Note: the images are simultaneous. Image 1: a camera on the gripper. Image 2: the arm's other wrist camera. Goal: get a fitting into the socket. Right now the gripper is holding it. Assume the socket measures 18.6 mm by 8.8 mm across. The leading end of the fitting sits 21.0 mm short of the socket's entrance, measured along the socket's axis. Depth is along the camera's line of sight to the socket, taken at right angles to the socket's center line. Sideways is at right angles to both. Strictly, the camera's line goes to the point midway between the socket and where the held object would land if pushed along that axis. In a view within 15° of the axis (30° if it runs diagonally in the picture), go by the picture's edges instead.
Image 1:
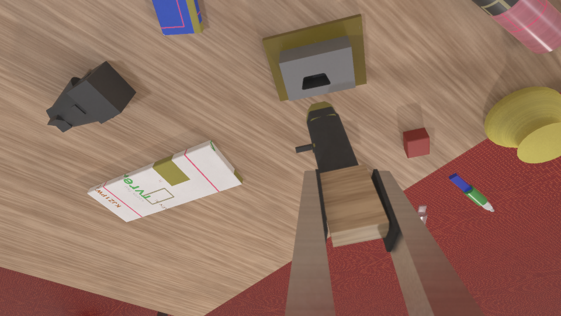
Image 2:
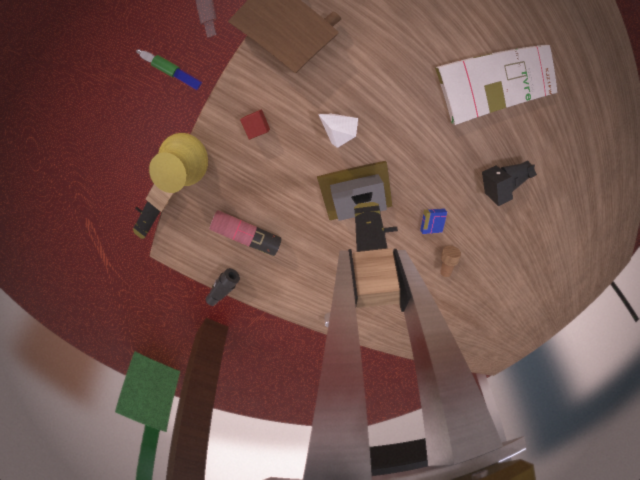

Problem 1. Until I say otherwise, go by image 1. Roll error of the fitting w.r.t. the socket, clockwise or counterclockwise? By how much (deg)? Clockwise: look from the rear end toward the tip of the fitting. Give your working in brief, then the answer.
Across its tip, its midline runs from (309, 108) to (328, 104)
Matched to the socket, that would run from (309, 108) to (328, 103)
So it's rolled about 2° clockwise
Answer: Clockwise, 2°

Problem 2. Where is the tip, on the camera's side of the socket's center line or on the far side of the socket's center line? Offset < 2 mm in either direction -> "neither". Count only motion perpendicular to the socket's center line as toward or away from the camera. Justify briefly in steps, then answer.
Image 1: tip at (318, 106), socket at (315, 81)
Image 2: tip at (366, 205), socket at (362, 198)
Let g be the gap along the axis, d the offset away from image 1's camera, and s the offset to the right in image 1
s ≈ 0.5 mm
In image 1 it looks 14.7 mm out along the axis: 0.48 g + 0.88 d = 14.7
In image 2 it looks 6.1 mm out along the axis: 0.51 g - 0.84 d - 0.2 s = 6.1
Solving: g = 20.9 mm, d = 5.3 mm
Answer: Far side

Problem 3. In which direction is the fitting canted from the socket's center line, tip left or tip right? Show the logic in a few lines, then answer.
Tip at (318, 106)
50 mm back along its center line: (337, 164)
If it were straight, that would be at (324, 164)
The difference has a component of 12.7 px right
At about 2.14 px/mm, that's 12.7 / 2.14 = 5.9 mm
Its rear end leans asin(5.9 / 50) = 7° that way, so its tip points left
Answer: Left
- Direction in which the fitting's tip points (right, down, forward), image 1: [-0.08, -0.67, 0.74]
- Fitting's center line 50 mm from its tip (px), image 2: (371, 247)
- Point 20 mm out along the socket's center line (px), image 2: (367, 210)
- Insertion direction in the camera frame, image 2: [-0.04, -0.61, 0.79]
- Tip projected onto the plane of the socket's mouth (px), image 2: (361, 193)
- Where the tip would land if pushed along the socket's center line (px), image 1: (316, 88)
